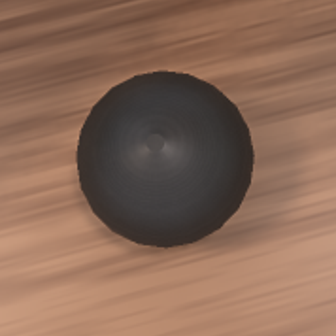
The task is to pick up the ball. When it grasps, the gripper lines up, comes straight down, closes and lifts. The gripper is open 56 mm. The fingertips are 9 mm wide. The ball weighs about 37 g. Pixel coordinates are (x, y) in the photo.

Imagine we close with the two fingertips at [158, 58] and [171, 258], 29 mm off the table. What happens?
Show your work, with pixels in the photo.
Way in: clear.
The fingers overlap it by 20 mm from their tips.
Width at the pads: 47 mm
Once gripped, the pads press on it about 10° from head-on.
Weight: about 37 g
Center of mass: [166, 159], 1 mm horizontally from the middle of where it's gripped
The pads can hold that.
Answer: It's held firmly, and lifts cleanly.
